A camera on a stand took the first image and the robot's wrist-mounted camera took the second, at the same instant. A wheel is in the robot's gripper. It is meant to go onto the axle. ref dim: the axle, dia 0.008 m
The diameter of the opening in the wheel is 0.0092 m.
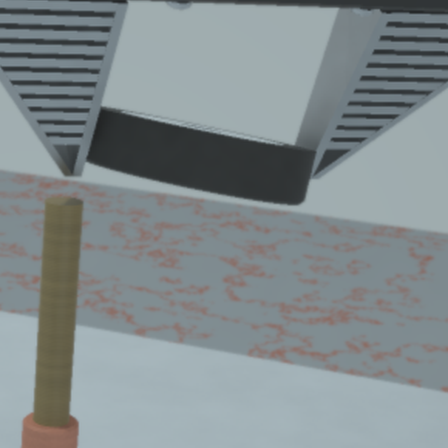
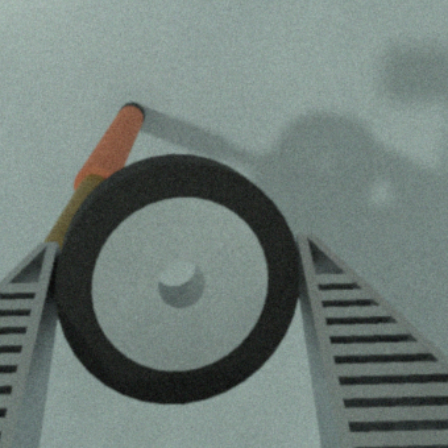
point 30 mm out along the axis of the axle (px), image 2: (13, 335)
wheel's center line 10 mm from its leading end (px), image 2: (181, 282)
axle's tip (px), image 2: (55, 257)
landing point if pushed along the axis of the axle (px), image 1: (188, 202)

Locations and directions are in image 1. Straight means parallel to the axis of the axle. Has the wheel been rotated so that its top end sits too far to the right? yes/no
yes

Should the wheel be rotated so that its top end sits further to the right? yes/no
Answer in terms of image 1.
no
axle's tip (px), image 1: (64, 201)
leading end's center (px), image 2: (174, 265)
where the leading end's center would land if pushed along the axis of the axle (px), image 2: (175, 255)
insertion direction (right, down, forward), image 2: [0.01, -0.17, 0.99]

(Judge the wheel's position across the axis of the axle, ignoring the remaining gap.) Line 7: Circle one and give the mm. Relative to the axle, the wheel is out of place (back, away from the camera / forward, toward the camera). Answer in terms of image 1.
Back, away from the camera, 6.6 mm
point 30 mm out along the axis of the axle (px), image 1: (73, 53)
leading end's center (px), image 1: (190, 180)

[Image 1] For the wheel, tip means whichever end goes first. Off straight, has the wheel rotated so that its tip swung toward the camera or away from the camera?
Toward the camera

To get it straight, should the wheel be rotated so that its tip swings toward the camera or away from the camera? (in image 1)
Away from the camera
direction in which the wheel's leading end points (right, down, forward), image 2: [-0.16, -0.06, 0.99]

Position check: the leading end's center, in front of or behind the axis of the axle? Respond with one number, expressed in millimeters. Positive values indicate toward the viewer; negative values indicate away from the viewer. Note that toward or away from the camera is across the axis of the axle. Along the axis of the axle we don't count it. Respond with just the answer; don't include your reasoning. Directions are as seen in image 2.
8.5

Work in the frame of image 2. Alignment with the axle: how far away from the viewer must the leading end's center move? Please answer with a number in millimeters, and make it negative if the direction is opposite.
8.5
